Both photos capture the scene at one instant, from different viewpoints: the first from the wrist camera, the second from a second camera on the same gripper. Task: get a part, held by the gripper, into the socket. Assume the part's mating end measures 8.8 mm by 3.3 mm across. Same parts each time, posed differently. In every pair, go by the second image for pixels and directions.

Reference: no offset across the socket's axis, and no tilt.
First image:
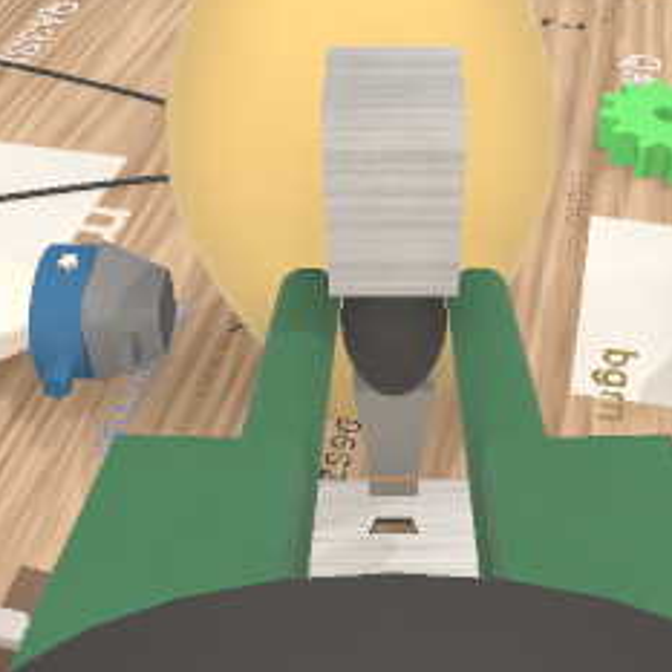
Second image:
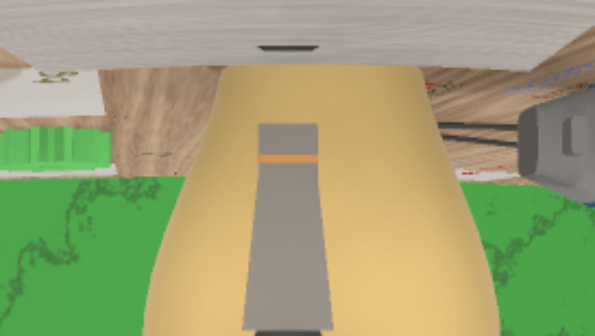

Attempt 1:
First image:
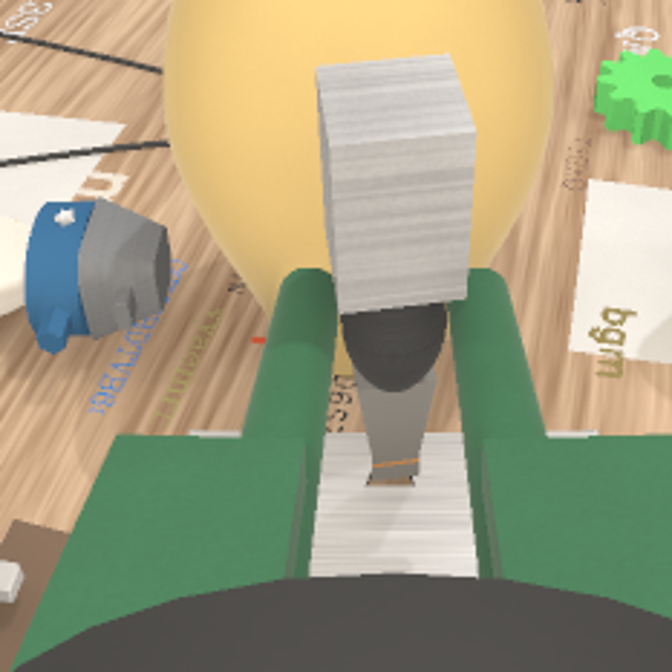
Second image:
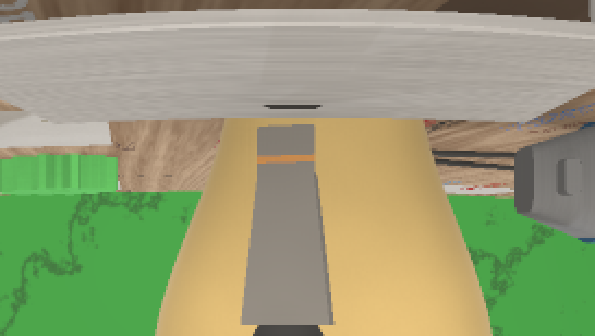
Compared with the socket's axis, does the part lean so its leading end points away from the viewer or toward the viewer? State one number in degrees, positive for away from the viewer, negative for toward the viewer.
6
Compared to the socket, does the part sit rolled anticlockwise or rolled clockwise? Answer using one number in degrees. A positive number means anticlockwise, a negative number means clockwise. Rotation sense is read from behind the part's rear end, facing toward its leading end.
9
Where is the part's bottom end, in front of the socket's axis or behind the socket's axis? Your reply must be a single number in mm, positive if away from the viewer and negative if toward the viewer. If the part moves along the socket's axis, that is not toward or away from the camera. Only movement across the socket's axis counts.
-1.2
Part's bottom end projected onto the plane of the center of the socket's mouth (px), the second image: x=287, y=105

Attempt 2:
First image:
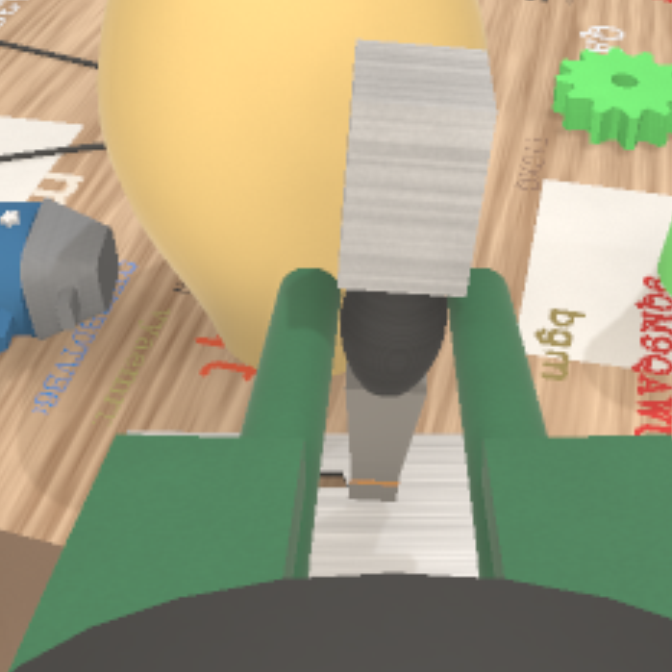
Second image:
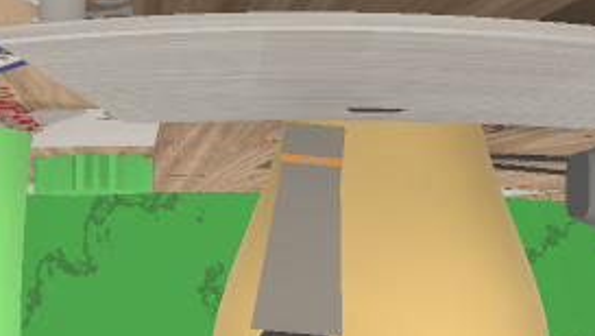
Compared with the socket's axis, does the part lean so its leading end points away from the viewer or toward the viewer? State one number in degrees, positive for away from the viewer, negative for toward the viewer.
-1
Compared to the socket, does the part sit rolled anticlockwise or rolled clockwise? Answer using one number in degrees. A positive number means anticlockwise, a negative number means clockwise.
0
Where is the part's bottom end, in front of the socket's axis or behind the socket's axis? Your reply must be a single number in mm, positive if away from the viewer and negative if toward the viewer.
-6.5
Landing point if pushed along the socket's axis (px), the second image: x=315, y=103

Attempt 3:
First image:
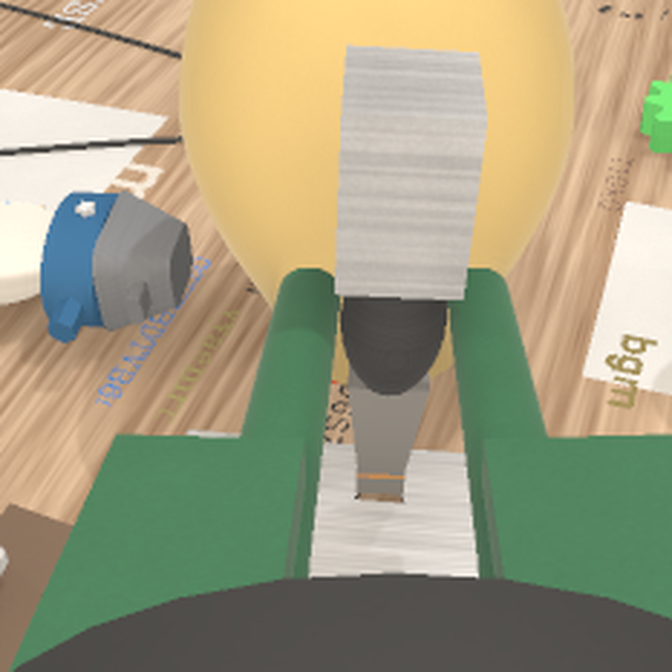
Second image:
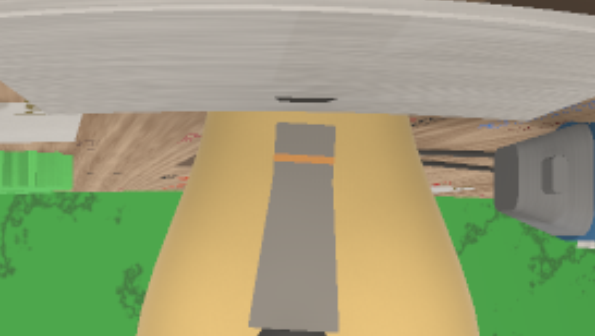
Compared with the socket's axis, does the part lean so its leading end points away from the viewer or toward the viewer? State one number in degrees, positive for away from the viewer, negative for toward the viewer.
1
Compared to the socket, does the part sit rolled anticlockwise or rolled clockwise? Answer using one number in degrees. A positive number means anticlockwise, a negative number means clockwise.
6
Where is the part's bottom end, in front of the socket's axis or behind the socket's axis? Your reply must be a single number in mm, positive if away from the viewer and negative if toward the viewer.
-1.7
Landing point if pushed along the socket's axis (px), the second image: x=306, y=98

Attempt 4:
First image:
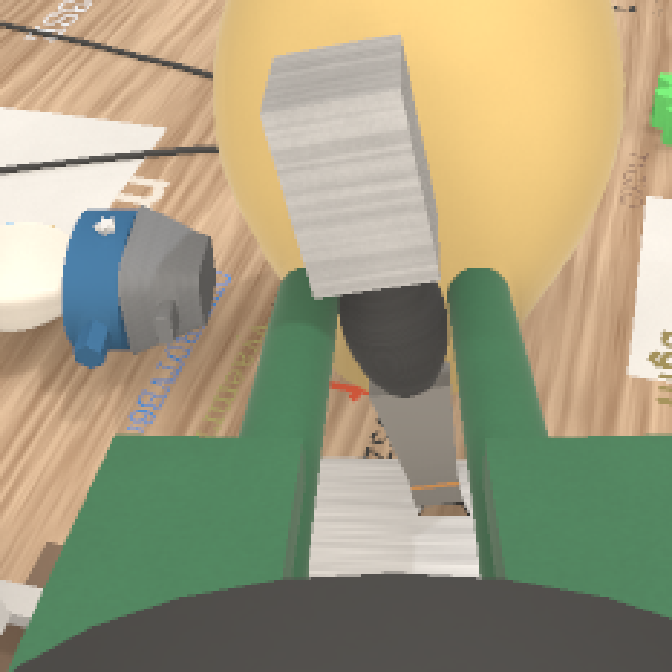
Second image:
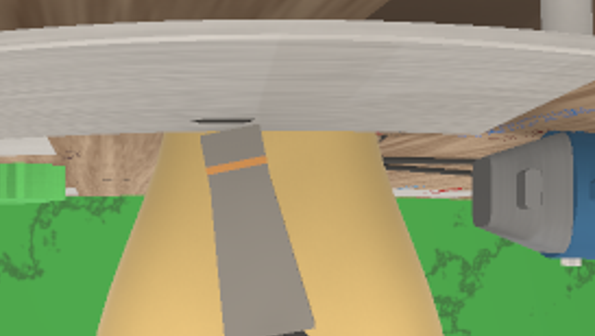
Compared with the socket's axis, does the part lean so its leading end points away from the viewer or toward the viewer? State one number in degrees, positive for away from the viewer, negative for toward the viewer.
-3
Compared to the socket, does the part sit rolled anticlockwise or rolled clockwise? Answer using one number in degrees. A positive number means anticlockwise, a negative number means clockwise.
2
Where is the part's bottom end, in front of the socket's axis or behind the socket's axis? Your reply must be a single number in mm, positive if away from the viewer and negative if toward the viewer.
1.3
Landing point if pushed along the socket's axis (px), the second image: x=230, y=122
